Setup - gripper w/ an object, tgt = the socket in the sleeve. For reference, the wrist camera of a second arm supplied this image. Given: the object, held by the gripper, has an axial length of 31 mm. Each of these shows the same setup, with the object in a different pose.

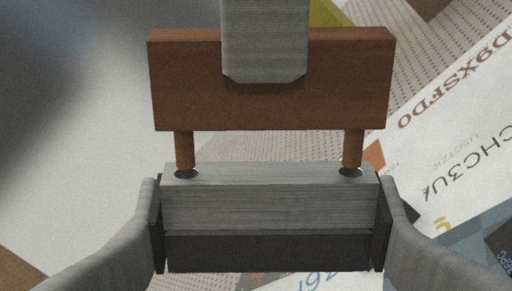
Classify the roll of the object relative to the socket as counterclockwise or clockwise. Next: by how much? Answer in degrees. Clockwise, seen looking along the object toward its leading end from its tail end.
0 degrees
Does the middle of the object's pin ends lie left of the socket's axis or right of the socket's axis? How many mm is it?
0 mm
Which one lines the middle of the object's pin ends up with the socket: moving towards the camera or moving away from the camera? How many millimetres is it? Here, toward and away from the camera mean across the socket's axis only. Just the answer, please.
0 mm
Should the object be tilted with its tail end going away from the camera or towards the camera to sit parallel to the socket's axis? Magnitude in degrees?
0 degrees
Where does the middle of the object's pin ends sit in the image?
[268, 167]
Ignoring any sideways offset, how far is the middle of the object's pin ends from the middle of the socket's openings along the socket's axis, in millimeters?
1 mm

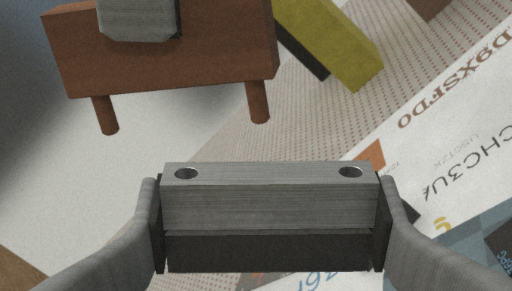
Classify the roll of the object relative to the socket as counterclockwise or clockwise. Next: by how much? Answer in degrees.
12 degrees clockwise
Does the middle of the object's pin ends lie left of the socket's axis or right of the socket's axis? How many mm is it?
20 mm left
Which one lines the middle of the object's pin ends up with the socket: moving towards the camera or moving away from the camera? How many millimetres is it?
10 mm towards
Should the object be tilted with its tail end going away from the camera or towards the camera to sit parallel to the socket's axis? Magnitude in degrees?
1 degree towards
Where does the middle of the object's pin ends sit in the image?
[183, 127]
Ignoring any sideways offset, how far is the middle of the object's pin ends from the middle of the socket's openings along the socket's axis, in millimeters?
8 mm

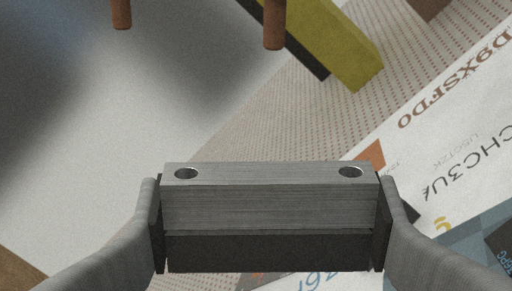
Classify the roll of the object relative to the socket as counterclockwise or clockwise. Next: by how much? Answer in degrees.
27 degrees clockwise
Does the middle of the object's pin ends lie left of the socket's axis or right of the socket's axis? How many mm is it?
16 mm left
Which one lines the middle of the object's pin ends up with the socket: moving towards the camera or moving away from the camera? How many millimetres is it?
7 mm towards
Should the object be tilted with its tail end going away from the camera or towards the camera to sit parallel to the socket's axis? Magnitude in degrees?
3 degrees towards
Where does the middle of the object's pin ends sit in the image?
[193, 38]
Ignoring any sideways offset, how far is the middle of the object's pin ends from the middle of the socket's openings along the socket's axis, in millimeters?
30 mm

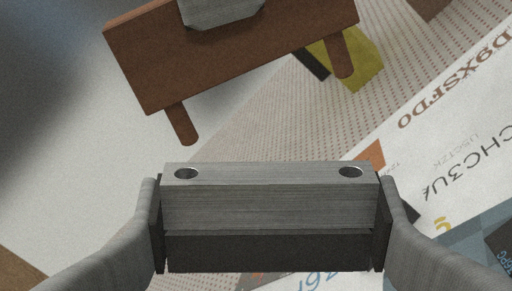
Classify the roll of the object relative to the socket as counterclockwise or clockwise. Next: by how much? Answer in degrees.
8 degrees counterclockwise
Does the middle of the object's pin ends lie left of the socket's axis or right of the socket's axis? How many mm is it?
0 mm
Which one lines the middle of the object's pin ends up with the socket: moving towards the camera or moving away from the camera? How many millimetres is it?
5 mm towards
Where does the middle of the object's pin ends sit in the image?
[267, 109]
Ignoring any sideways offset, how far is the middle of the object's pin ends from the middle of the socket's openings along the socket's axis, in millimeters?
14 mm

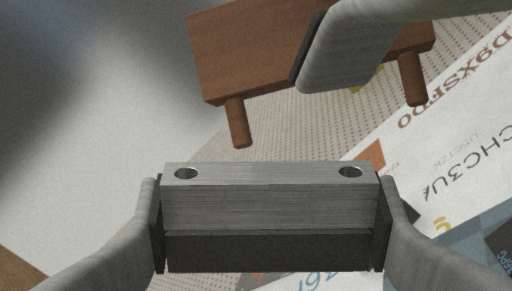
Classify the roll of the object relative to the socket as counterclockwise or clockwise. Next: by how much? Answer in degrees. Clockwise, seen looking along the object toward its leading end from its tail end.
10 degrees clockwise
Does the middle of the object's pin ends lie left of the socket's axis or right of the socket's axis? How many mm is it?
13 mm right
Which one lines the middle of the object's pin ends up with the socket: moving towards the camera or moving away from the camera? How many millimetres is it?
2 mm away
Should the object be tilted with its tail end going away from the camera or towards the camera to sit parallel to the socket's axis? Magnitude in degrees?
31 degrees towards
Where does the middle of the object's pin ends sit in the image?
[328, 127]
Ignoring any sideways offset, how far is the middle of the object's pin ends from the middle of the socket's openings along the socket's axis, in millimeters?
13 mm

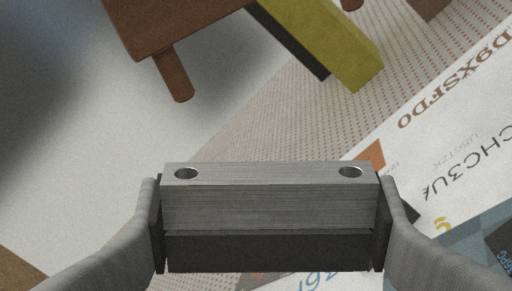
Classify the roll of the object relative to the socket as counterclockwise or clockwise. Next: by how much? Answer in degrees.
20 degrees counterclockwise
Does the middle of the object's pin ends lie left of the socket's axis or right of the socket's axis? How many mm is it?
0 mm
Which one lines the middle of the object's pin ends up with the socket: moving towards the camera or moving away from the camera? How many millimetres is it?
6 mm away
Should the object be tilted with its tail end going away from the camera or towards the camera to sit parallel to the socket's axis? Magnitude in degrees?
1 degree away
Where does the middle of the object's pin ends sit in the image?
[271, 52]
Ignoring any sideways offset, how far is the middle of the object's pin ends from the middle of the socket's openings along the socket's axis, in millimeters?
30 mm

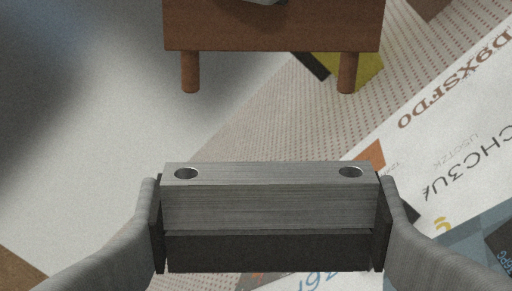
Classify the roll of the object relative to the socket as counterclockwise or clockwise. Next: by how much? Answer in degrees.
3 degrees counterclockwise
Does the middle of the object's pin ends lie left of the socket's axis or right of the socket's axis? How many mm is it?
0 mm
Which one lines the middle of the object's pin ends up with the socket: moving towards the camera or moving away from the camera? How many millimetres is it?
17 mm towards
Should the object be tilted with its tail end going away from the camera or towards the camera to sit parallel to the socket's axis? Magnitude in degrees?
1 degree towards
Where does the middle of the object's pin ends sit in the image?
[268, 91]
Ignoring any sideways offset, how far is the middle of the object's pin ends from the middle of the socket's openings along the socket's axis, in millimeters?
14 mm

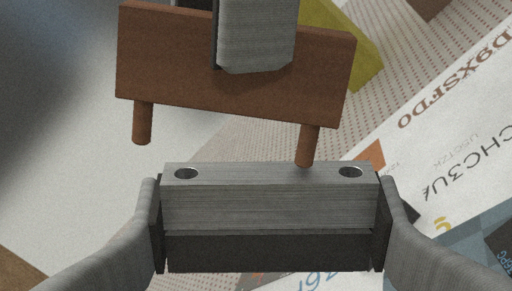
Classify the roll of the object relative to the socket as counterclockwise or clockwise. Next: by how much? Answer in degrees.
2 degrees clockwise
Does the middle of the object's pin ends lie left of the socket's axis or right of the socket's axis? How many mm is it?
11 mm left
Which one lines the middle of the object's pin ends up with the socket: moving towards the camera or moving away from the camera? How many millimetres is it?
3 mm towards
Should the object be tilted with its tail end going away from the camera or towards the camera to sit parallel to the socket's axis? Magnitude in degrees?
6 degrees towards
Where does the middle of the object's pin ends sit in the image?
[222, 154]
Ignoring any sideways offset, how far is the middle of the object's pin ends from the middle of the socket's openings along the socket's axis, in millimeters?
3 mm
